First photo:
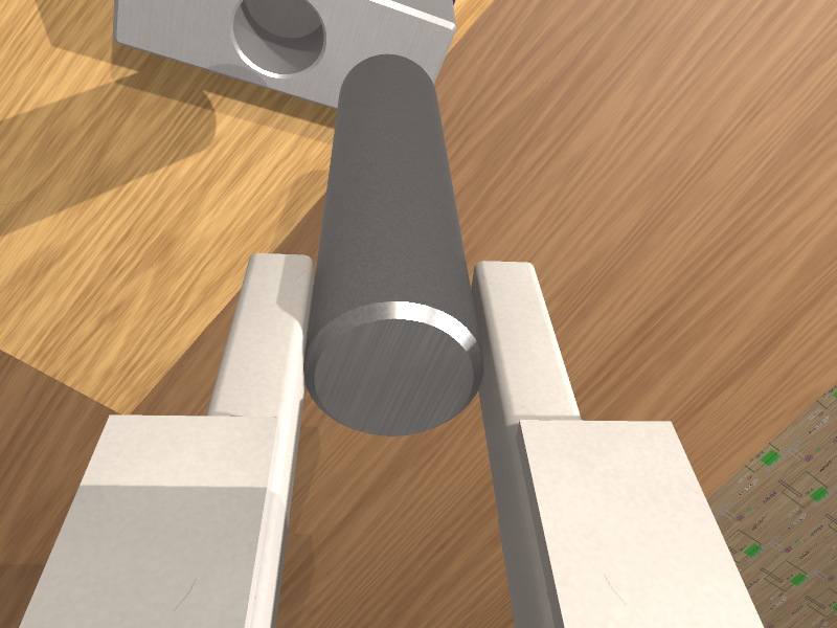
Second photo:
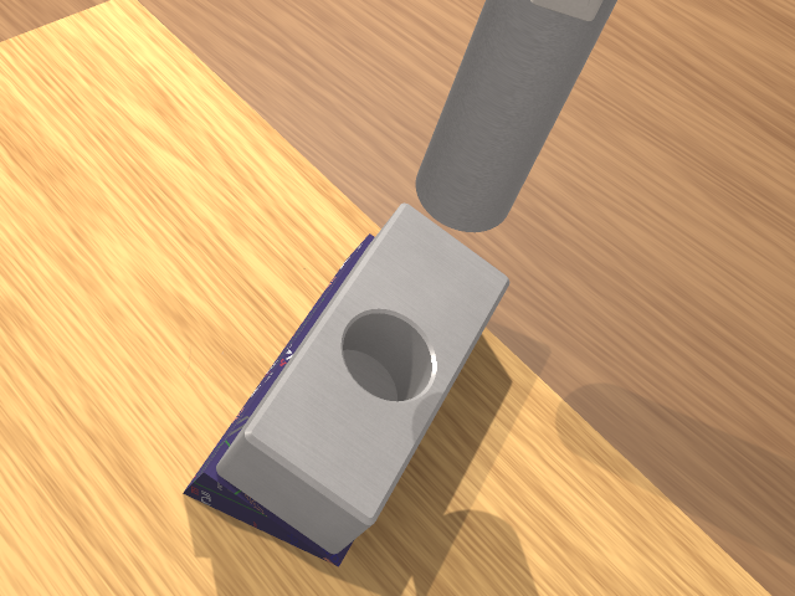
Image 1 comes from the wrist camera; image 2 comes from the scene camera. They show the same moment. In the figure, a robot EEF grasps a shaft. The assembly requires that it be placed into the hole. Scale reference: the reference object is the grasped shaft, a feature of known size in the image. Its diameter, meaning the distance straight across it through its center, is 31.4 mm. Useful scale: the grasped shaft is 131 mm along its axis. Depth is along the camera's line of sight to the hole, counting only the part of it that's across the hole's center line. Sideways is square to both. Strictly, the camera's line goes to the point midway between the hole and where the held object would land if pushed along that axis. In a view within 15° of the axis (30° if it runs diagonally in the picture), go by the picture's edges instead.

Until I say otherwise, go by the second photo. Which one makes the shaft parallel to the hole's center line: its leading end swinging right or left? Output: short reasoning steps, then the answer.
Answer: Leading end at [462, 195]
50 mm back along its center line: [509, 90]
If it were straight, that would be at [540, 102]
The difference has a component of 31.3 px left
At about 3.51 px/mm, that's 31.3 / 3.51 = 8.9 mm
Its back end leans asin(8.9 / 50) = 10° that way, so its leading end points right
So: Left

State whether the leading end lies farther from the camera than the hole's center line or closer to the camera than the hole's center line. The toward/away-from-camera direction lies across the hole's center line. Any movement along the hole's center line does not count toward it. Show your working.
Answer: The second photo: leading end at [462, 195], hole at [389, 355]
The first photo: leading end at [388, 101], hole at [278, 35]
Let g be the gap along the axis, d the offset away from the second photo's camera, and s the offset to the right in the second photo
s ≈ -16.6 mm
In the second photo it looks 52.6 mm out along the axis: 0.59 g + 0.81 d + 0.03 s = 52.6
In the first photo it looks 37.3 mm across the axis (right is positive): 0.99 d - 0.14 s = 37.3
Solving: g = 41.5 mm, d = 35.3 mm
So: Farther
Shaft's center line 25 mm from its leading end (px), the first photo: [389, 133]
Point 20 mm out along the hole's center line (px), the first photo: [272, 64]
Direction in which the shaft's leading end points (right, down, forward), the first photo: [-0.06, -0.60, 0.79]
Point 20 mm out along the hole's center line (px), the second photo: [415, 327]
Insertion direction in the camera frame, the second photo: [-0.41, 0.46, 0.78]
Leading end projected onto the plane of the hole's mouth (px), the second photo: [407, 259]
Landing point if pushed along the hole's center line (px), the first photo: [388, 38]
